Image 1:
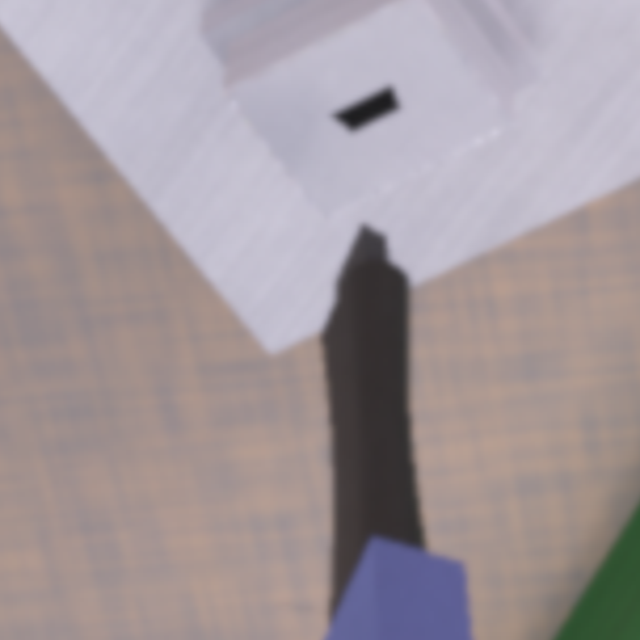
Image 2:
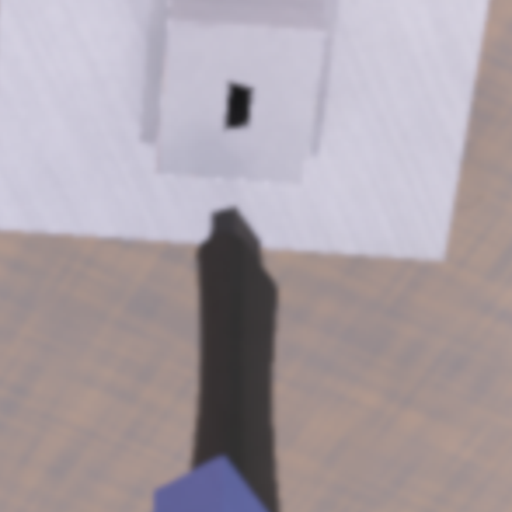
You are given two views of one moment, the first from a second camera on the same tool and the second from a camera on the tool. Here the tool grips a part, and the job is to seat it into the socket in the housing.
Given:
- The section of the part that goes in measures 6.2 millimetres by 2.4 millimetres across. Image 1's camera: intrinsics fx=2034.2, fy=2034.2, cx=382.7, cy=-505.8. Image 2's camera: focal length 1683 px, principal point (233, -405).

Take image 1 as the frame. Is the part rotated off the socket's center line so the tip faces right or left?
left
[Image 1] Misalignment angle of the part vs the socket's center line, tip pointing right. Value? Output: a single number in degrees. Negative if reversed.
-3
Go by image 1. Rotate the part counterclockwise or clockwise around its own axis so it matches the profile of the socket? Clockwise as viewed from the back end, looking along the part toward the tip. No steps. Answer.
clockwise
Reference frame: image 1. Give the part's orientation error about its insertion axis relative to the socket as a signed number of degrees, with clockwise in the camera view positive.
-37°
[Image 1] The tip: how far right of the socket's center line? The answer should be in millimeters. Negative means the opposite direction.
-0.1
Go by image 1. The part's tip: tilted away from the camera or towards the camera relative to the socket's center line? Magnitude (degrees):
away, 3 degrees
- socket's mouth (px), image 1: (368, 110)
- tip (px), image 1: (362, 254)
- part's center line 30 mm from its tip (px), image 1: (377, 554)
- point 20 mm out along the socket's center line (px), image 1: (362, 272)
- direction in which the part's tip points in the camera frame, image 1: [-0.04, -0.31, 0.95]
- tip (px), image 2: (238, 228)
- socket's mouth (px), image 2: (238, 106)
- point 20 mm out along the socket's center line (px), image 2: (239, 242)
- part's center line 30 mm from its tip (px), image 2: (235, 471)
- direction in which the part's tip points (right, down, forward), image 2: [0.01, -0.29, 0.96]
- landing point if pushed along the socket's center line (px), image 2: (237, 106)
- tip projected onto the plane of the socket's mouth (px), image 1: (368, 109)
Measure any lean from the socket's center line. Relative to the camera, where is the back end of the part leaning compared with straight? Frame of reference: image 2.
Toward the camera
